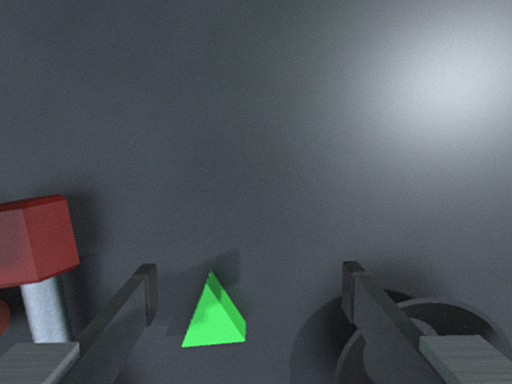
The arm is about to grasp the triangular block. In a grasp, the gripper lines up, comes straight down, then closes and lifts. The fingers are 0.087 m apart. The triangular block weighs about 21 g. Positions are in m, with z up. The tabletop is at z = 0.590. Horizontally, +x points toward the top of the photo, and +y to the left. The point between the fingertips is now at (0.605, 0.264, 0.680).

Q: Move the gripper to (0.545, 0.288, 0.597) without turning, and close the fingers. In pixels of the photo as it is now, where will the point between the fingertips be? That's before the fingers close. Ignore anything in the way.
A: (217, 320)

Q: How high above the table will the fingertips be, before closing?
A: 0.007 m

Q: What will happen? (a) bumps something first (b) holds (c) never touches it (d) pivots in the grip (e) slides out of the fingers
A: b

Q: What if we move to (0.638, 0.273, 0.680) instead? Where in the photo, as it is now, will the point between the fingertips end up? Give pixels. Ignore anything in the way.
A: (232, 217)

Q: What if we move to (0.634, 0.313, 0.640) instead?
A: (164, 210)
